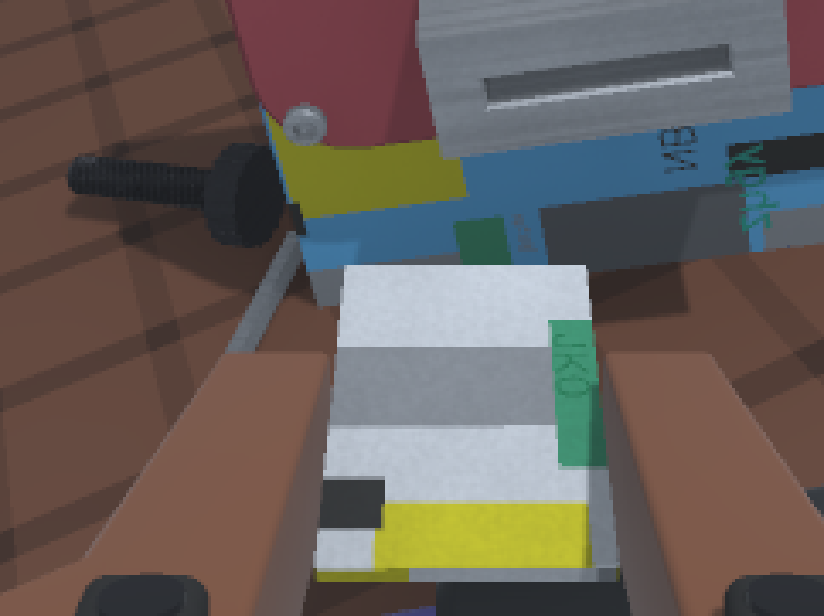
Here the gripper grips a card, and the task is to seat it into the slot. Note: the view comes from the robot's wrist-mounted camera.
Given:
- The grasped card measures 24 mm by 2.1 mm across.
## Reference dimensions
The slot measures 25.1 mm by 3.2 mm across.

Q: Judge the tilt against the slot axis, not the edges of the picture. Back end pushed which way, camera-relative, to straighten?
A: Toward the camera.
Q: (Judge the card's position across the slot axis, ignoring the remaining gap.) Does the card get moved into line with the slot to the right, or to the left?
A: right
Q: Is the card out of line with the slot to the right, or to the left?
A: left
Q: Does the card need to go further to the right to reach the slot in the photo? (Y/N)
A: Y
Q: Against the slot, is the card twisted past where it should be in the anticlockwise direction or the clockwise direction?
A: clockwise
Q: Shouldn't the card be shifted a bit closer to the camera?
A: Yes
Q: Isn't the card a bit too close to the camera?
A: No
